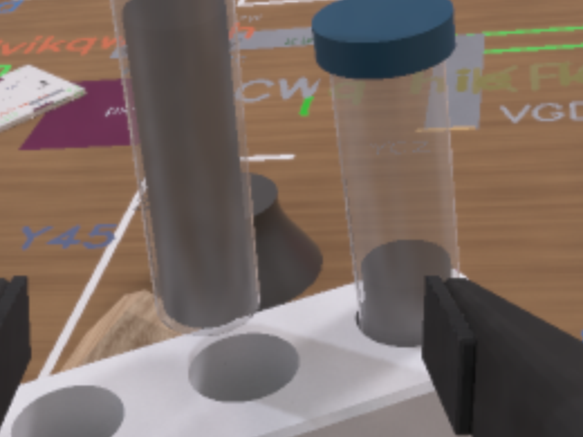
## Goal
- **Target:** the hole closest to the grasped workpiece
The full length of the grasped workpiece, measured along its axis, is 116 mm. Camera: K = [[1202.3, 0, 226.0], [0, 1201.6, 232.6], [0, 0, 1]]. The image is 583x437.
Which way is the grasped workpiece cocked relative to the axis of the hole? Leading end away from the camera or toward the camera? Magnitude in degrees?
5 deg away
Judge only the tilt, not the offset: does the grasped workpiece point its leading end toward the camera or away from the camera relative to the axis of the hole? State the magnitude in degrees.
5 deg away
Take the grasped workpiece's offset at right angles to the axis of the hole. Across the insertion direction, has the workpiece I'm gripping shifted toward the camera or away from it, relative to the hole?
It has shifted away from the camera.
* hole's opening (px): (243, 366)
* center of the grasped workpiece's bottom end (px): (208, 306)
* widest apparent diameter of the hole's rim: 112 px
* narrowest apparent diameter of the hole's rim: 67 px
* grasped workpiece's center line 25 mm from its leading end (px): (196, 201)
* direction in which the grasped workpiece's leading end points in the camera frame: [0.08, 0.82, 0.57]
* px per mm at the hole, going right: 5.1
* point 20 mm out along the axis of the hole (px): (227, 282)
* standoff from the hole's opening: 0.0102 m
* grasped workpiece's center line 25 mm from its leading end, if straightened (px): (186, 197)
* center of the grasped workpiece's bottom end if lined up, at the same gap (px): (235, 324)
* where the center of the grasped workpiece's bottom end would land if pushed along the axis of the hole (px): (216, 347)
